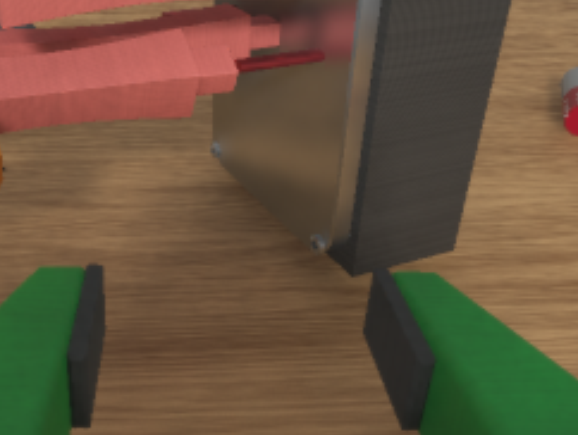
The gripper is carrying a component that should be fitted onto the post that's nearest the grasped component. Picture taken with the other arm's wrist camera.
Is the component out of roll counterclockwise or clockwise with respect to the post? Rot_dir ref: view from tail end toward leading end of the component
clockwise

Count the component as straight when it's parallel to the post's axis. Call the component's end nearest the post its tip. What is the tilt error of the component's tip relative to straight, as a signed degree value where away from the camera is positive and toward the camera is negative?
-3°

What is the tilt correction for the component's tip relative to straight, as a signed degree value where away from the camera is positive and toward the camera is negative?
+3°

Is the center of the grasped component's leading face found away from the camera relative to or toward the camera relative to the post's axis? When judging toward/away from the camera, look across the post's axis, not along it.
toward
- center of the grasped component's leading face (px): (230, 67)
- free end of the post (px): (237, 66)
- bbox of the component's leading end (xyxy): [221, 43, 239, 91]
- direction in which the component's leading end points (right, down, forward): [0.94, -0.19, 0.28]
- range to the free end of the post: 18.7 cm
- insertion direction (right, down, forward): [0.92, -0.22, 0.33]
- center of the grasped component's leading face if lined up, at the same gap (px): (219, 68)
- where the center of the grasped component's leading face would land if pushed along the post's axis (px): (248, 65)
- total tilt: 3 deg
